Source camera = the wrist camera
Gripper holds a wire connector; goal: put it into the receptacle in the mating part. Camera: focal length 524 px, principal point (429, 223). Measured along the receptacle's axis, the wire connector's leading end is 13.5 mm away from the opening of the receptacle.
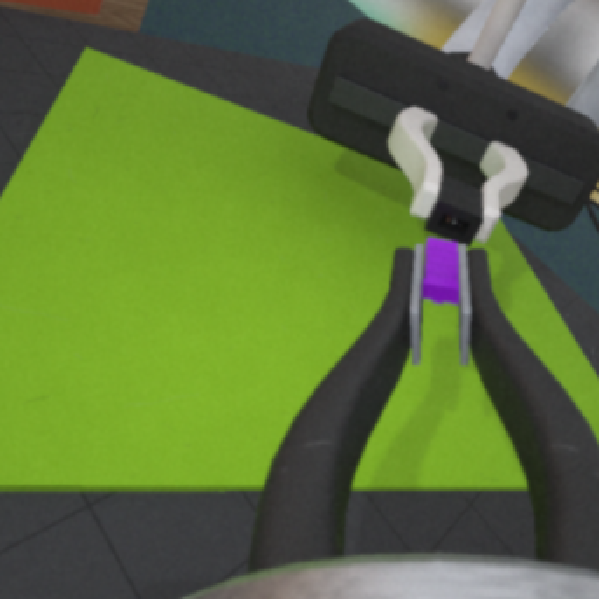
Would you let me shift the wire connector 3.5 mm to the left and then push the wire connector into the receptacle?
No. That move goes the wrong way. Swing the wire connector's back end 3° to the left and 4° nearer to the camera, pivoting on its tip. Twist it 10° clockwise, as seen from its back end. Move the wire connector 3.5 mm to the right. Then guide it straight in.

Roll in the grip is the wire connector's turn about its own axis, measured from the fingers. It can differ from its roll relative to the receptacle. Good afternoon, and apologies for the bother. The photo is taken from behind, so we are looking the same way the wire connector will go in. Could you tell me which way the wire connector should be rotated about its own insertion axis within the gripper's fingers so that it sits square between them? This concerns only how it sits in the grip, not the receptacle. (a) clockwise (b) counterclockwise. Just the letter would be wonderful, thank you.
b

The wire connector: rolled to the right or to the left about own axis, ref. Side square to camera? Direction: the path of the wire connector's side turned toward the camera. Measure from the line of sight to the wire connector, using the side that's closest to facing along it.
right

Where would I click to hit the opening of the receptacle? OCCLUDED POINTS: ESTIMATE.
(454, 224)

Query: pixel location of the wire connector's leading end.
(440, 245)

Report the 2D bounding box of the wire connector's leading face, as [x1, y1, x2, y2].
[424, 236, 457, 254]

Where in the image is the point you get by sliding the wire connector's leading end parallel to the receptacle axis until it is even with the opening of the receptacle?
(442, 224)
